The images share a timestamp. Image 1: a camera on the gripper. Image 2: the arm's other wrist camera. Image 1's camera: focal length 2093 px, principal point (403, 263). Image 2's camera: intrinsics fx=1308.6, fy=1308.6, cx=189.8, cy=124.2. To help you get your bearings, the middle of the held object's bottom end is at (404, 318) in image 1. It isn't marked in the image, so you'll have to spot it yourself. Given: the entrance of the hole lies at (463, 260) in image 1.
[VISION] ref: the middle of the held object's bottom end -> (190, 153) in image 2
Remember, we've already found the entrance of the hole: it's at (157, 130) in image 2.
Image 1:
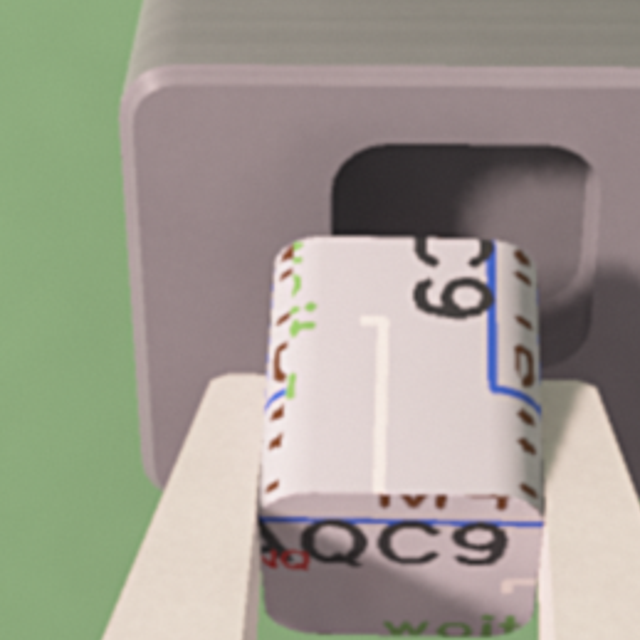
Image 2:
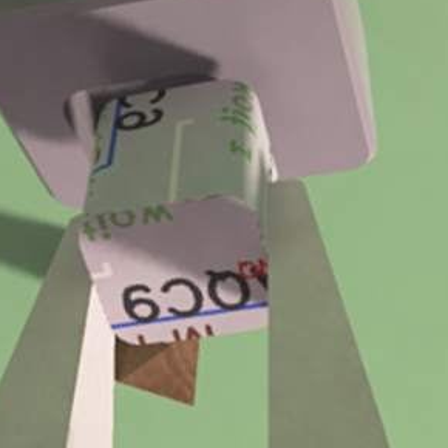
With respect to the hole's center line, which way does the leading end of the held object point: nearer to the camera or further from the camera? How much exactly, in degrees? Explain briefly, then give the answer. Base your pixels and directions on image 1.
If it were straight, the held object would be seen about 34° from end-on
It's seen about 53° from end-on
Its tail end leans 53 - 34 = 19° further from the camera, so its leading end points nearer to the camera
Answer: 19 deg nearer
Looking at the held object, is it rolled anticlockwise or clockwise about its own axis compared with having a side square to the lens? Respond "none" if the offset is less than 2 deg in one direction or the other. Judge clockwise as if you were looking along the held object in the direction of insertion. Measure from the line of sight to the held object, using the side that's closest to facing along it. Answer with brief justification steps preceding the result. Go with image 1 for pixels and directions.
Across its leading end, its midline runs from (277, 316) to (531, 321)
Square to the camera, that would run from (277, 316) to (531, 321)
So it's rolled about 0°
Answer: none
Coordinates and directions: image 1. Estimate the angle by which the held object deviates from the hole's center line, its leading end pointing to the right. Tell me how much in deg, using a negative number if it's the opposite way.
+2
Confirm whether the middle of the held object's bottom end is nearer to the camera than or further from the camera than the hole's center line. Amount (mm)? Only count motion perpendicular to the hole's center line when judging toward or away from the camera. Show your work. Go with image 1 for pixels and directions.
Image 1: leading end at (404, 318), hole at (463, 260)
Image 2: leading end at (190, 153), hole at (157, 130)
Let g be the gap along the axis, d the offset away from image 1's camera, and s the offset to the right in image 1
s ≈ -4.4 mm
In image 1 it looks 3.9 mm out along the axis: 0.53 g + 0.85 d + 0.02 s = 3.9
In image 2 it looks 2.6 mm out along the axis: 0.81 g - 0.56 d + 0.19 s = 2.6
Solving: g = 5.2 mm, d = 1.4 mm
Answer: 1.4 mm further
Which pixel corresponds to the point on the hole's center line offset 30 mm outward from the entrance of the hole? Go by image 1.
(480, 520)
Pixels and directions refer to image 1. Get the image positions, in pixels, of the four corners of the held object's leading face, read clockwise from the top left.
(272, 235), (539, 240), (524, 394), (281, 389)
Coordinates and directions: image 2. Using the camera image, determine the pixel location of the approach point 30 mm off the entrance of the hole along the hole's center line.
(156, 363)
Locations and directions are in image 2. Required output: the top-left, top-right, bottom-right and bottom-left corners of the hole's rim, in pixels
(52, 95), (219, 67), (255, 163), (103, 186)
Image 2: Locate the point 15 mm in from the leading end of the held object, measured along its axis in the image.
(183, 238)
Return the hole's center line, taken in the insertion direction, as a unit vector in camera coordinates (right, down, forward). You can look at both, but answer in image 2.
[-0.01, -0.81, 0.59]
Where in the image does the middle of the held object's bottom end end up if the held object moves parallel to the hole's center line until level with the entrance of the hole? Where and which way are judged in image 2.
(189, 116)
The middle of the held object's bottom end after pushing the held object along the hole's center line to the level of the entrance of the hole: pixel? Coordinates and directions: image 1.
(403, 279)
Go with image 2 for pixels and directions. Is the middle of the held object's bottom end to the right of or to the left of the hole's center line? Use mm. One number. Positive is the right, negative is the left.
+3.8
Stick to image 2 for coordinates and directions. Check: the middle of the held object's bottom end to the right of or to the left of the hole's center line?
Right
